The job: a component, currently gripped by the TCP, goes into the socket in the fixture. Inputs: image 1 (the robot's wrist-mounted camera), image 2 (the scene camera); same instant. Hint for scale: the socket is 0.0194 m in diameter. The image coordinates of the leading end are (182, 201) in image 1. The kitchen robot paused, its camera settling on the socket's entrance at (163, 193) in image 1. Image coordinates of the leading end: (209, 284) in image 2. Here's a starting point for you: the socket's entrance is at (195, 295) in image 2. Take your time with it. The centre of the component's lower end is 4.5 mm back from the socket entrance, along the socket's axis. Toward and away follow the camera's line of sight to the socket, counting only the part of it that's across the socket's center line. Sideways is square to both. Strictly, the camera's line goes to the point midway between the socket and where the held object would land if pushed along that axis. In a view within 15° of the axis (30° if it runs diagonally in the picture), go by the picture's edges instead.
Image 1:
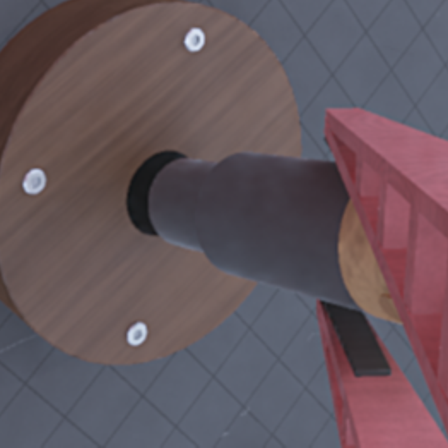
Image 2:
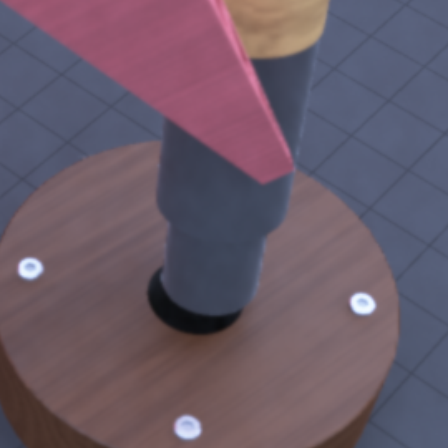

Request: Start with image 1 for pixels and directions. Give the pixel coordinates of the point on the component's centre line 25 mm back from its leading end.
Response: (258, 216)
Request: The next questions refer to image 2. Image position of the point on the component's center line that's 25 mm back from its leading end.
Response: (224, 182)
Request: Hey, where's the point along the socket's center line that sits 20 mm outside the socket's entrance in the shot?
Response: (209, 231)
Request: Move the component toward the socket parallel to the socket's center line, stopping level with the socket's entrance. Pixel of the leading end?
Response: (206, 297)
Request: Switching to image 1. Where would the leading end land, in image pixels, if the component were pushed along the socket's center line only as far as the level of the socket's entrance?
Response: (170, 195)
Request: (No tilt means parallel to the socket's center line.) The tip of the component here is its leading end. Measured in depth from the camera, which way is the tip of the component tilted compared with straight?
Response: Away from the camera
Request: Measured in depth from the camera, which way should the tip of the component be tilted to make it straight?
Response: Toward the camera
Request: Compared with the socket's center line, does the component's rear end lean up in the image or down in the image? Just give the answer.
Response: up
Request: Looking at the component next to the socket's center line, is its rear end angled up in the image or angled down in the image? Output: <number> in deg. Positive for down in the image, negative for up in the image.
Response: -10
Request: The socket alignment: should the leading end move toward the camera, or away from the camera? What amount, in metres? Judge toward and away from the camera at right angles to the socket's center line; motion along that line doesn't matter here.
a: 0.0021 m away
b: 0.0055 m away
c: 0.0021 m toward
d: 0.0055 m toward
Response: c
